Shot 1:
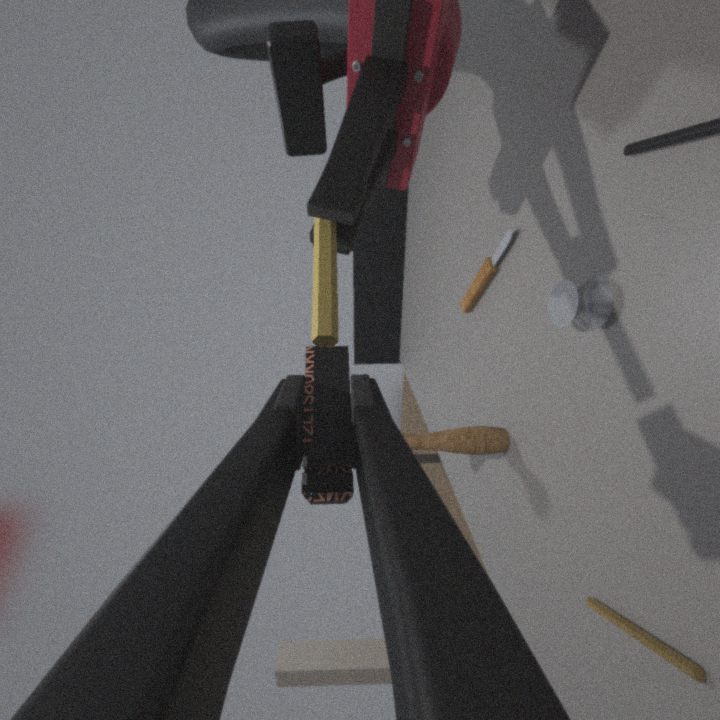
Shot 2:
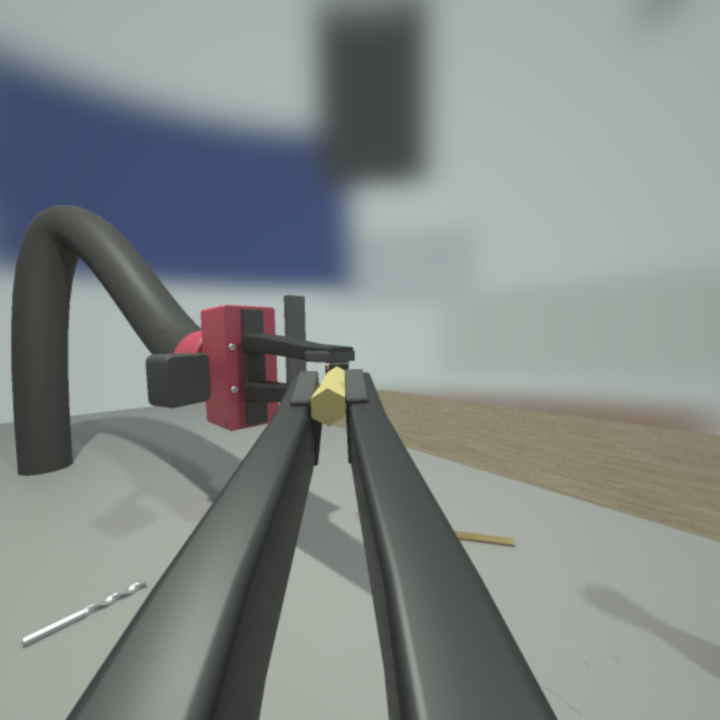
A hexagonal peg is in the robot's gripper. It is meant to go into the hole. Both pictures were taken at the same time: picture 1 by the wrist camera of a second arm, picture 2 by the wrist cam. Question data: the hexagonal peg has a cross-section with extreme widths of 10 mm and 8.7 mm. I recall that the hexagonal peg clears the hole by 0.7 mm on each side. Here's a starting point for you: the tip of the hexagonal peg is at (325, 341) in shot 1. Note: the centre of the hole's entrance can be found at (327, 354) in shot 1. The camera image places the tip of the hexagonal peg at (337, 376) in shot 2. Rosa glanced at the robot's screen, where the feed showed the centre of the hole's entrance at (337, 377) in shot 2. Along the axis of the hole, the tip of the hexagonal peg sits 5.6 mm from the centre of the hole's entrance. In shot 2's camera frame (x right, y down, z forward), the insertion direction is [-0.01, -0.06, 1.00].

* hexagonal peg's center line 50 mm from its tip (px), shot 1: (325, 244)
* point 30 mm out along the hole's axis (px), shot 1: (327, 290)
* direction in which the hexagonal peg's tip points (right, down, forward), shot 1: [0.03, 0.89, -0.46]
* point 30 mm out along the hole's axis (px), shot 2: (335, 383)
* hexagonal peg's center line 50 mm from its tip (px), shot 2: (333, 388)
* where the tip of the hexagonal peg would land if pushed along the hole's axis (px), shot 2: (337, 375)
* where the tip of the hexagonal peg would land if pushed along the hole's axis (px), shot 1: (325, 354)
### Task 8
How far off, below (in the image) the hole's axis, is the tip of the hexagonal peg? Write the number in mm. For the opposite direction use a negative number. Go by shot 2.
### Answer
-1.0
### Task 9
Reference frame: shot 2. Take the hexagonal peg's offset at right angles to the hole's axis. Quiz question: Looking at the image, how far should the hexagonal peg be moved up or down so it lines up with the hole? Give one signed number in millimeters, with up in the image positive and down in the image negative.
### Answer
-1.0 mm
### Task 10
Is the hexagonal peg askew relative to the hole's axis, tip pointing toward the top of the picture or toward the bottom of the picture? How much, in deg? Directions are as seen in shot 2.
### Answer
up, 0.1 deg
